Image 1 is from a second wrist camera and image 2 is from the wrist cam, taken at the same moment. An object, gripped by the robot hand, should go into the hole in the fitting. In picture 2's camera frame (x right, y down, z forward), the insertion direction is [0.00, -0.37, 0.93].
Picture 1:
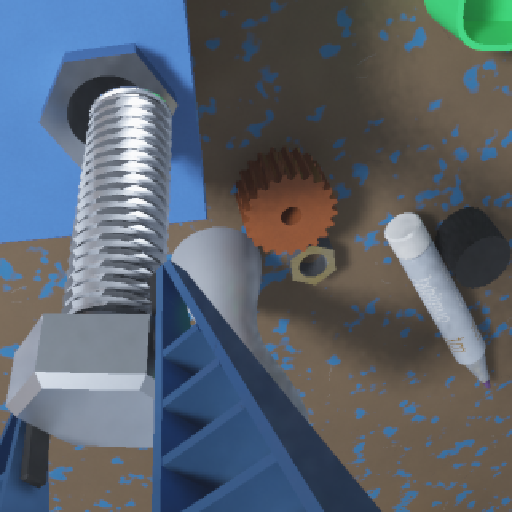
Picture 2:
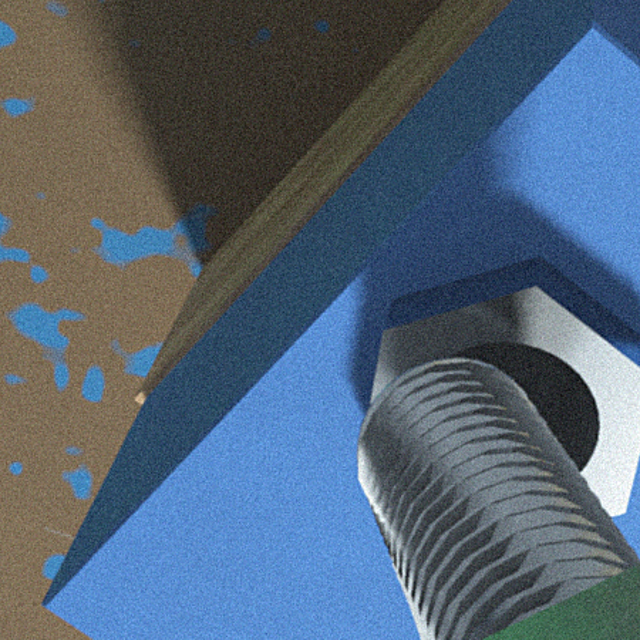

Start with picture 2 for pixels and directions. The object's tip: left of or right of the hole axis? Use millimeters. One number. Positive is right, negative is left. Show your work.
Tip at (446, 441), hole at (506, 423)
Gap along the axis ≈ 7.0 mm
Pushed straight in, it lands at (453, 406)
Its miss has a component of 55.9 px left
Scale that way ≈ 9.12 px/mm
Offset = 55.9 / 9.12 = 6.1 mm
Answer: -6.1

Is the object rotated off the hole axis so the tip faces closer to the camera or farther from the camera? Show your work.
Tip at (446, 441)
30 mm back along its center line: (514, 570)
If it were straight, that would be at (408, 626)
The difference has a component of 57.2 px closer to the camera
At about 9.08 px/mm, that's 57.2 / 9.08 = 6.3 mm
Its tail end leans asin(6.3 / 30) = 12° that way, so its tip points farther from the camera
Answer: farther

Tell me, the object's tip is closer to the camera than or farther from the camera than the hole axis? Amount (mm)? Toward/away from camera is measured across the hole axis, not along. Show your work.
Picture 2: tip at (446, 441), hole at (506, 423)
Picture 1: tip at (131, 114), hole at (108, 113)
Let g be the gap along the axis, d the offset away from picture 2's camera, and s the offset to the right in picture 2
s ≈ -6.1 mm
In picture 2 it looks 2.7 mm out along the axis: 0.54 g + 0.84 d + 0.02 s = 2.7
In picture 1 it looks 0.2 mm out along the axis: 0.42 g - 0.71 d + 0.57 s = 0.2
Solving: g = 6.9 mm, d = -1.1 mm
Answer: closer, 1.1 mm

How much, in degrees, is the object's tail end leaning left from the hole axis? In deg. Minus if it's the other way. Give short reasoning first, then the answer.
Tip at (446, 441)
30 mm back along its center line: (514, 570)
If it were straight, that would be at (408, 626)
The difference has a component of 94.5 px right
At about 11.1 px/mm, that's 94.5 / 11.1 = 8.5 mm
Its tail end leans asin(8.5 / 30) = 16° that way, so its tip points left
Answer: -16
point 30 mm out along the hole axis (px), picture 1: (108, 173)
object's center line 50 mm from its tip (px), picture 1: (114, 295)
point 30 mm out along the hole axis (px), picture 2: (481, 597)
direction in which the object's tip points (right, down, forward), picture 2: [-0.32, -0.21, 0.93]
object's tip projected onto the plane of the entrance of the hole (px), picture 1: (130, 102)

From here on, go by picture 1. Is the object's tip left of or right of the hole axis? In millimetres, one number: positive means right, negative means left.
5.6

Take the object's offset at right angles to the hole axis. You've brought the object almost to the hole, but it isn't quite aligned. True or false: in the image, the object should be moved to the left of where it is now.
True
